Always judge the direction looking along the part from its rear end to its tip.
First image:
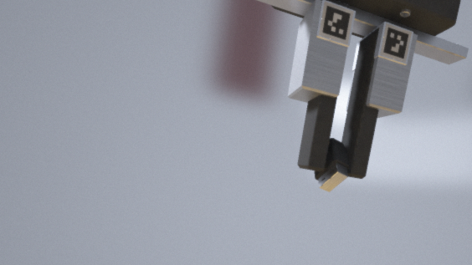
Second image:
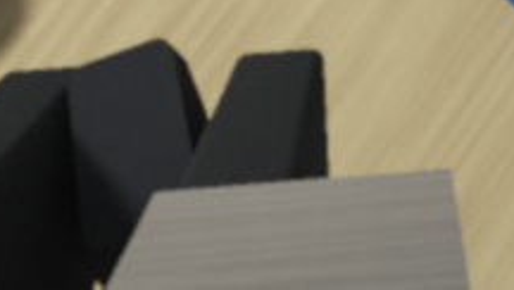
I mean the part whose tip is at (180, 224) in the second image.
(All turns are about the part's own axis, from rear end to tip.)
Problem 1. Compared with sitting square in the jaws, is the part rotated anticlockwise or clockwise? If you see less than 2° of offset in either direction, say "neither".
Anticlockwise

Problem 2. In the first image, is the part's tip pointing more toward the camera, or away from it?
Toward
